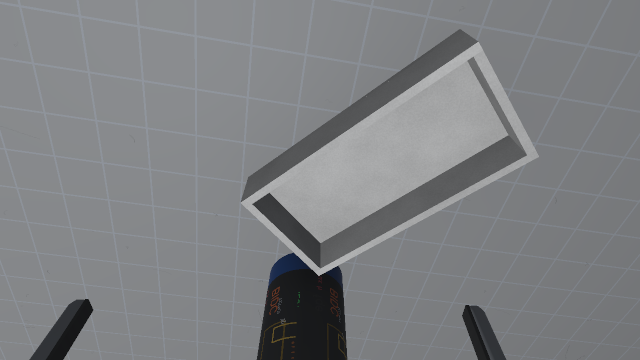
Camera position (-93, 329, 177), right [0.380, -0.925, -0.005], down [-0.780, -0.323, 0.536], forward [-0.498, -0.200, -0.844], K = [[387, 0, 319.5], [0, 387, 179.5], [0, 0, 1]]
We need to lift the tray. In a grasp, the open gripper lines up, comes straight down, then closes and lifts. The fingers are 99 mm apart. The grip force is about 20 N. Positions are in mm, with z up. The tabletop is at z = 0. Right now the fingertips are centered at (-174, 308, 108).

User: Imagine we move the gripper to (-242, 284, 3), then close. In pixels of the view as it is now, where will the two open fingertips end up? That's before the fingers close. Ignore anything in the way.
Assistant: (212, 242) and (379, 245)

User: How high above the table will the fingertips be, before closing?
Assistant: 3 mm

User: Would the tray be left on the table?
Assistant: Yes.
